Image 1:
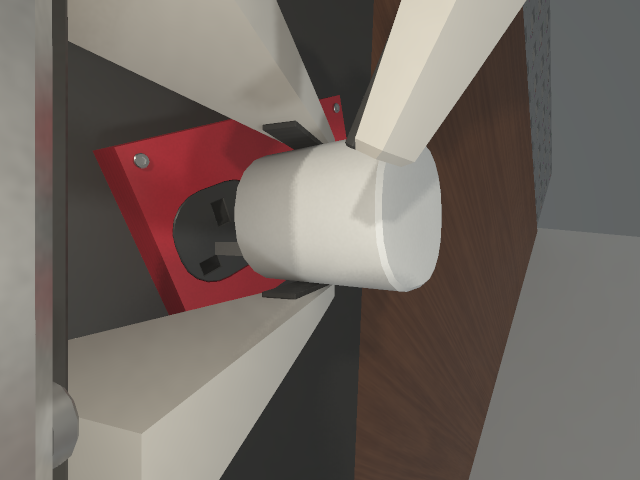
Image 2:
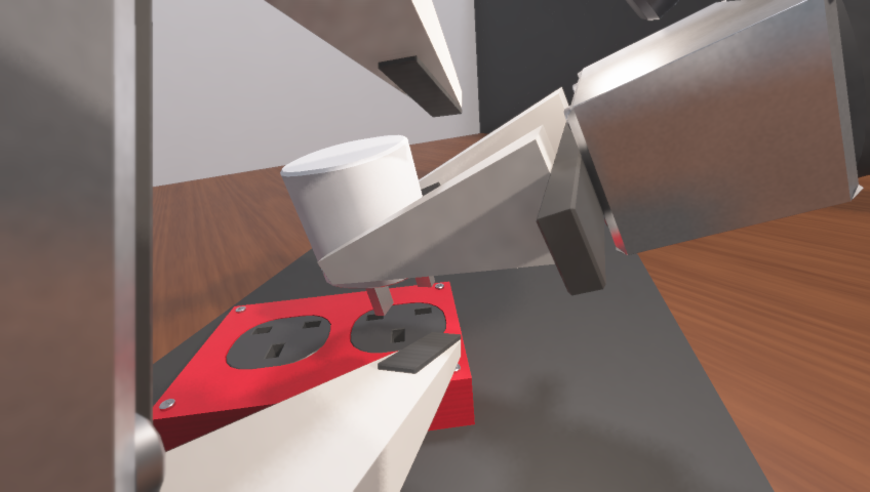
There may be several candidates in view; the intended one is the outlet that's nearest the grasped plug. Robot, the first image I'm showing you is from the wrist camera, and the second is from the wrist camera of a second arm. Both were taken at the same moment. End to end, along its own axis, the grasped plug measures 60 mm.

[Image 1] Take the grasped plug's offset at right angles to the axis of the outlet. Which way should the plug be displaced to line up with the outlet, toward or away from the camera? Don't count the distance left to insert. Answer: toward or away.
away

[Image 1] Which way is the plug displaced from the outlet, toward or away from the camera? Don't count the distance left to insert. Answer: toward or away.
toward

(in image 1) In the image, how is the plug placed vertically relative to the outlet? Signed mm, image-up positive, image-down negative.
+5.1 mm

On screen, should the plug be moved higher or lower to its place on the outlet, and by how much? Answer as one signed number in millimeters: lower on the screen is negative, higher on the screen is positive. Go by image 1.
-5.1 mm

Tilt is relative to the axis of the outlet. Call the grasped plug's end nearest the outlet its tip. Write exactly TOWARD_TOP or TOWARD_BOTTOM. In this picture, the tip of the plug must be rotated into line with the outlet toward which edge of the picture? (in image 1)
TOWARD_TOP

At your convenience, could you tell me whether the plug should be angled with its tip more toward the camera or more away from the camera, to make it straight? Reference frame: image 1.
Away

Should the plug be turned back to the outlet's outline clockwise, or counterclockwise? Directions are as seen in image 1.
counterclockwise

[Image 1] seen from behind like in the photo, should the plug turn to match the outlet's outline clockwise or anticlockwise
anticlockwise
